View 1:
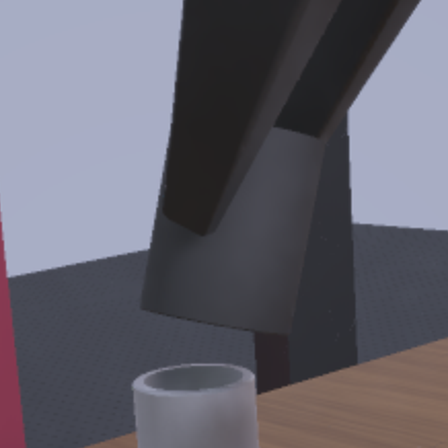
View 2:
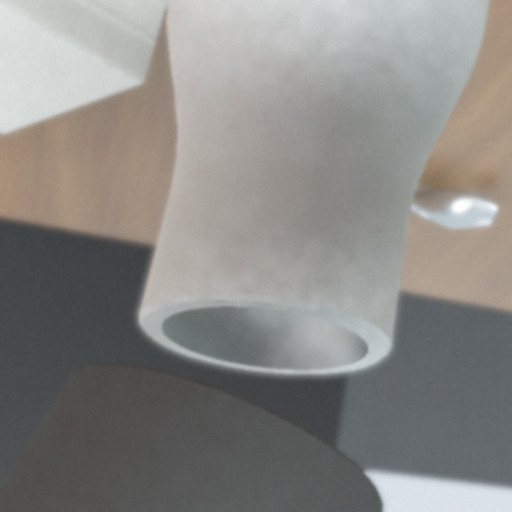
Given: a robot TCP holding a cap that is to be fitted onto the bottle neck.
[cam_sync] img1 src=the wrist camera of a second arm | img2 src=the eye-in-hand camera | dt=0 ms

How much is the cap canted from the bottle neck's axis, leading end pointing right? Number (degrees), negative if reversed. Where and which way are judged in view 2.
16.2

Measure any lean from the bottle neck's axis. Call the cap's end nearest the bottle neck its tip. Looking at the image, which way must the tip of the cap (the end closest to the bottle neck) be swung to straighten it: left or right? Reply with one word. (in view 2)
left
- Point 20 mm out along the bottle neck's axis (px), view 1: [184, 258]

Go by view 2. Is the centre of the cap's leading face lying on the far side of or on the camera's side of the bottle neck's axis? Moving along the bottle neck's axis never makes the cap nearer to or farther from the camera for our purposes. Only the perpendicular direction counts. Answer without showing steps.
Camera's side

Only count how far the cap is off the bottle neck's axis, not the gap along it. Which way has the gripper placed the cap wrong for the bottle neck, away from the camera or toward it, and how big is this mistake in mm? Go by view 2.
Toward the camera, 4.4 mm.
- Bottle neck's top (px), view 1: [193, 377]
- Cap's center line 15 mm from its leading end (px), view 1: [231, 230]
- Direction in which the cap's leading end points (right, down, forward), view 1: [-0.18, 0.98, 0.12]
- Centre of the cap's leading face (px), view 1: [214, 321]
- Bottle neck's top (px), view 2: [266, 340]

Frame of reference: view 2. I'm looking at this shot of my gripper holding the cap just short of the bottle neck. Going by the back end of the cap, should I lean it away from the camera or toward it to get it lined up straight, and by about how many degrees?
Away from the camera, 4.7°

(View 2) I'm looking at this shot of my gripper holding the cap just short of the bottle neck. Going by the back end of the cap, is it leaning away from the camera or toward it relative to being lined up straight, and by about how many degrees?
Toward the camera, 4.7°
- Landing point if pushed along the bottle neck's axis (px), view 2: [254, 322]
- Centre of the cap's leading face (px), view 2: [229, 448]
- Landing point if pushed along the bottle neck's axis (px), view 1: [218, 379]
